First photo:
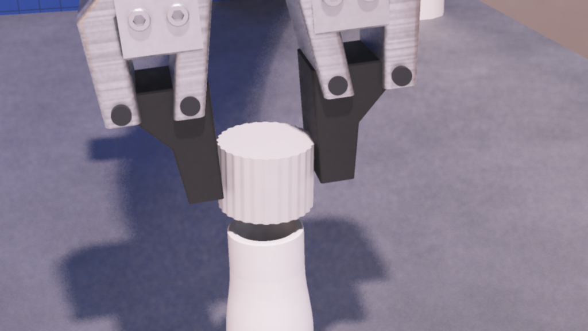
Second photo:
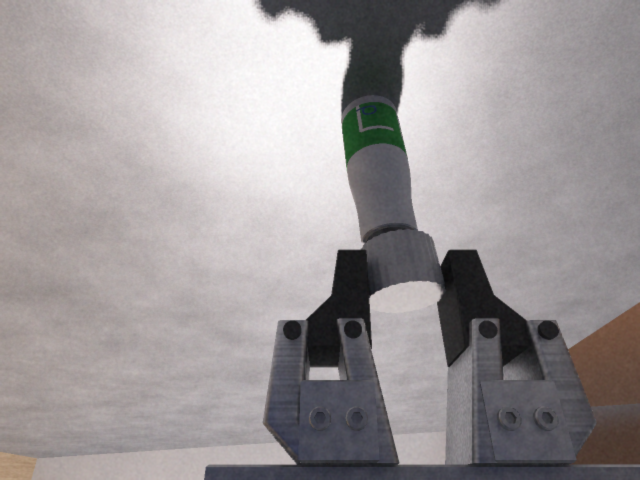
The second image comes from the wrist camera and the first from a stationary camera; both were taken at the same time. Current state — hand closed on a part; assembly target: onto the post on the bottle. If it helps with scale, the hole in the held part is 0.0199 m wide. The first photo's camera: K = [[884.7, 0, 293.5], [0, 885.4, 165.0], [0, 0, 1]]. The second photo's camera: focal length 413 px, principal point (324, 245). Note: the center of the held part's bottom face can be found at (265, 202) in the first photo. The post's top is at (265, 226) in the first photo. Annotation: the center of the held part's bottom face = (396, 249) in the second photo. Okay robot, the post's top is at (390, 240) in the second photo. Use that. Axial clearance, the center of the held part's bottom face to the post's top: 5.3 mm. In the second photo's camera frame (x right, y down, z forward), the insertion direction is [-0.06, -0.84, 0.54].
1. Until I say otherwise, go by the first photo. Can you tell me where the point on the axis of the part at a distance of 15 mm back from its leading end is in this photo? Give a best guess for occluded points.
(265, 146)
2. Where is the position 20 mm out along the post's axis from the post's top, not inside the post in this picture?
(262, 151)
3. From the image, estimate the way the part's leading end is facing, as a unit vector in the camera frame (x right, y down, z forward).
[-0.01, 0.91, 0.41]
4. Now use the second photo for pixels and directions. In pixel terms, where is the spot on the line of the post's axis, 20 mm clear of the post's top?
(399, 295)
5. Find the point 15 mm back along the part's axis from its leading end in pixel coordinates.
(405, 292)
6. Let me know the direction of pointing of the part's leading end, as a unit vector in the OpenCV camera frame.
[-0.09, -0.86, 0.50]
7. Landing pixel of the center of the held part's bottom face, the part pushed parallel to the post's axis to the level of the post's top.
(393, 235)
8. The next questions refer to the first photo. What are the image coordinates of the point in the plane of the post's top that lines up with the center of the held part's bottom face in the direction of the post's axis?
(266, 221)
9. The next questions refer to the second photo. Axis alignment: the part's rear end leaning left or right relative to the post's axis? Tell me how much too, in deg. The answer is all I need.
right, 1 degree
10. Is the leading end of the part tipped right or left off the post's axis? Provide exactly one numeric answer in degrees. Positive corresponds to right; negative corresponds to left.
-1
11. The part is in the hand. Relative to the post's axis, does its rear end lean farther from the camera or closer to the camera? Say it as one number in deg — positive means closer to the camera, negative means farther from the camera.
-3
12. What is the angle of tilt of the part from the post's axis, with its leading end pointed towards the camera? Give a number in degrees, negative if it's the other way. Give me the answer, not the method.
3
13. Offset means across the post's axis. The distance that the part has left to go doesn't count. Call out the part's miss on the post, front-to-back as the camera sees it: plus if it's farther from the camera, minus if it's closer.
-2.7 mm
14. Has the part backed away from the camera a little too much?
No
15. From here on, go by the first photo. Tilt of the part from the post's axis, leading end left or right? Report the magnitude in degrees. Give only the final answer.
left, 2 degrees
